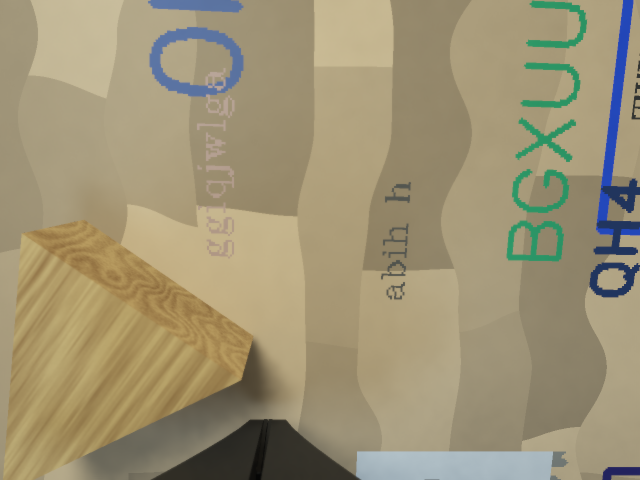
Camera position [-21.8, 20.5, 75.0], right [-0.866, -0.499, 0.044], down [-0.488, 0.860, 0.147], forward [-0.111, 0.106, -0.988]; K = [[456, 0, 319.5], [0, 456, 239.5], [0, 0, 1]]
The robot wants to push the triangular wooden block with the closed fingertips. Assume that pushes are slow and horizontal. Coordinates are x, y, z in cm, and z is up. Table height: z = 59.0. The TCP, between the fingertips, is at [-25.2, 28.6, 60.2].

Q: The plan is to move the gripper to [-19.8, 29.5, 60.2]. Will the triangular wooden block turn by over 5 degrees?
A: Yes

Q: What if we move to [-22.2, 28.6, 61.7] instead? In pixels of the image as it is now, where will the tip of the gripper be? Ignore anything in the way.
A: [180, 410]

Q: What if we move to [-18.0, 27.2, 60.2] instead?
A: [96, 294]
